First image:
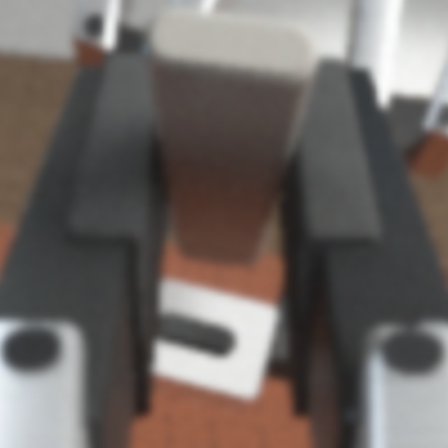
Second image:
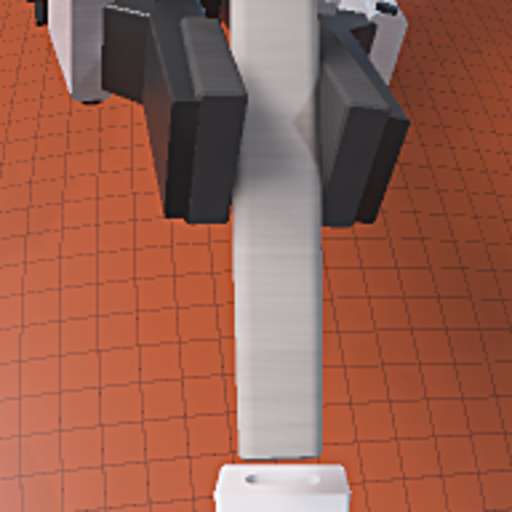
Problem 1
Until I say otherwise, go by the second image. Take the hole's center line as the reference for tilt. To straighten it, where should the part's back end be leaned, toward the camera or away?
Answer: It should be leaned toward the camera.
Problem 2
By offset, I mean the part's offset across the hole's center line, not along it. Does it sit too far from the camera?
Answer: No.
